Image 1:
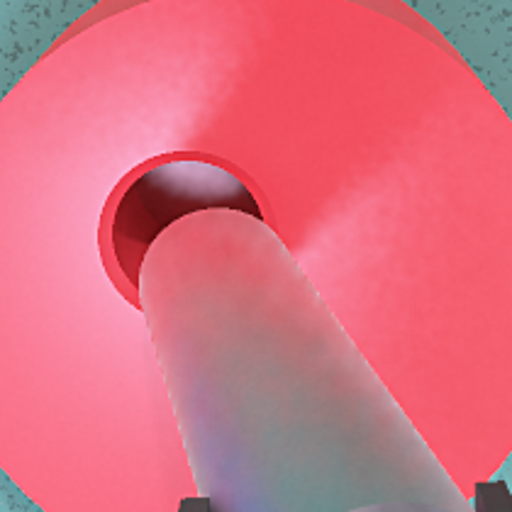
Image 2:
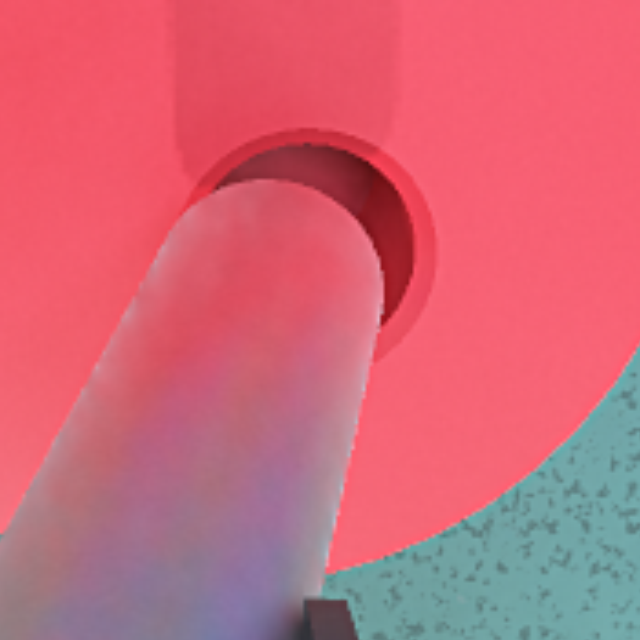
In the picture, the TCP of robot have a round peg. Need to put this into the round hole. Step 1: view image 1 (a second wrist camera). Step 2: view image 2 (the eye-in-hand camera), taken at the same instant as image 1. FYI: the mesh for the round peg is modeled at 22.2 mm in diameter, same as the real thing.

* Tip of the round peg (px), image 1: (216, 284)
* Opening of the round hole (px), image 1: (188, 239)
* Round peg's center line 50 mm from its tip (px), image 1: (274, 403)
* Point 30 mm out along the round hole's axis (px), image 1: (177, 299)
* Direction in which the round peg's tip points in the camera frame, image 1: [-0.17, -0.31, 0.93]
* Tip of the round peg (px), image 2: (267, 292)
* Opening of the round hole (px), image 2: (303, 259)
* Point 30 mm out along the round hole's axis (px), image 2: (325, 346)
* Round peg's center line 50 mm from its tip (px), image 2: (196, 481)
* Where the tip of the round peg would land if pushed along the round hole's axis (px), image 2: (258, 242)
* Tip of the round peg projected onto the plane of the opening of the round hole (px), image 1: (220, 249)

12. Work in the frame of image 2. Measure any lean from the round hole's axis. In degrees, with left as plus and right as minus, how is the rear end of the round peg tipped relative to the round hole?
+9°

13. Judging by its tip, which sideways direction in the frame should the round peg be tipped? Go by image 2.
Left

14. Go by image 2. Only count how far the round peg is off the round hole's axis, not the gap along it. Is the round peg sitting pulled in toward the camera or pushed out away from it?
Pulled in toward the camera, 3 mm.

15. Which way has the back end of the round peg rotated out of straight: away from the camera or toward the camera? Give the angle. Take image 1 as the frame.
Toward the camera, 3°
